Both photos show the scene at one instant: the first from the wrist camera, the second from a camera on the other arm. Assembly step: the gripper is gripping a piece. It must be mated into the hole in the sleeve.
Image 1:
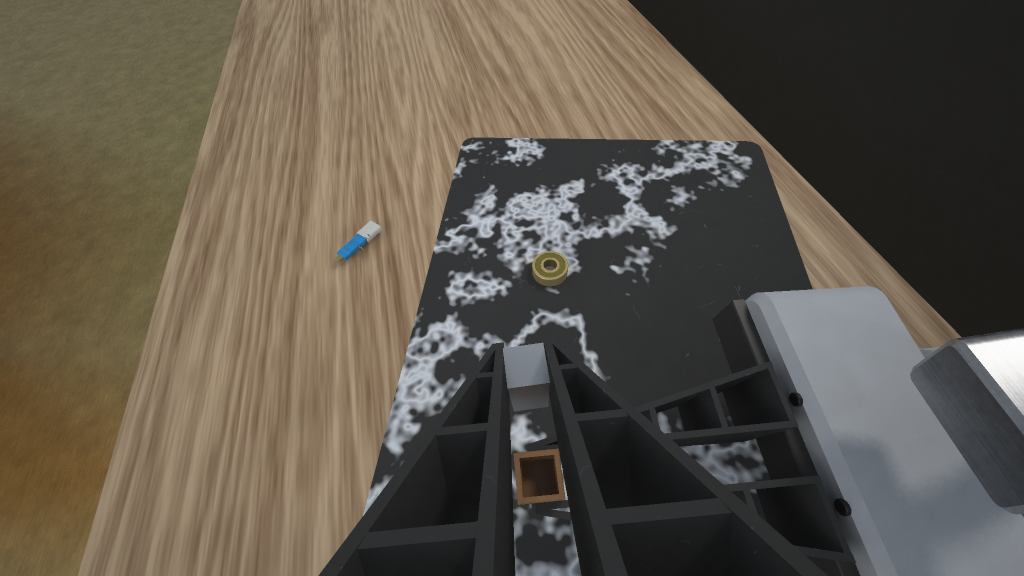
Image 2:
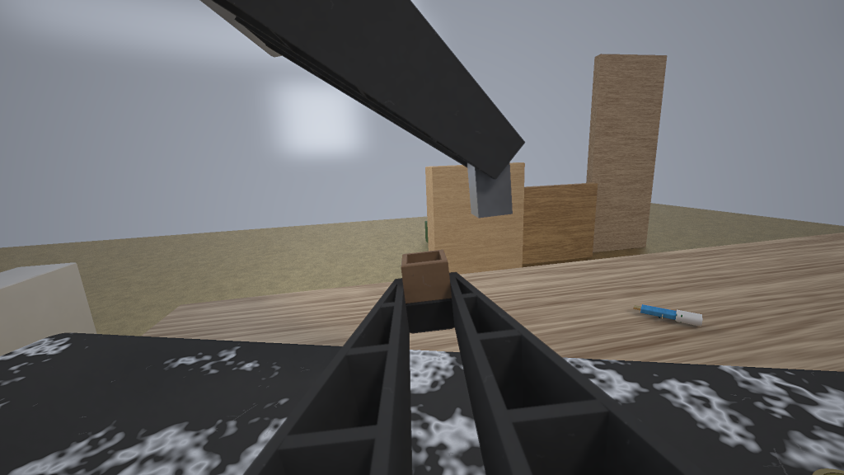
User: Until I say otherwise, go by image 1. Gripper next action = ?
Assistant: Roll the piece 2.1° clockwise, as seen from its back end. Shift the piece 2.4 mm to the right and 23.7 mm toward the bottom of the picture. Then slide it straight in.
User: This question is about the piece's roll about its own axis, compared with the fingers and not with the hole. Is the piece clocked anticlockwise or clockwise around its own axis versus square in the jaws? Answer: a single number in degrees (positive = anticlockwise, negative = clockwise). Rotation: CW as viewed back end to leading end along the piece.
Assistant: +2.1
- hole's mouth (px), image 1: (538, 475)
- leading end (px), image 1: (528, 392)
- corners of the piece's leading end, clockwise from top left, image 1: (509, 377), (542, 373), (548, 406), (514, 411)
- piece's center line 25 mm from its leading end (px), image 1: (526, 368)
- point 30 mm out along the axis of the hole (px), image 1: (538, 467)
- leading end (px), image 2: (490, 213)
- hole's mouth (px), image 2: (423, 257)
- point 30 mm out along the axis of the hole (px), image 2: (413, 166)
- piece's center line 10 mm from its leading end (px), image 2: (488, 183)
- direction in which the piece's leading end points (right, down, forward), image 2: [0.11, 0.97, 0.21]
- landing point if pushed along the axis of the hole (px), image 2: (493, 248)
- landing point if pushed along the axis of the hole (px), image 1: (529, 400)
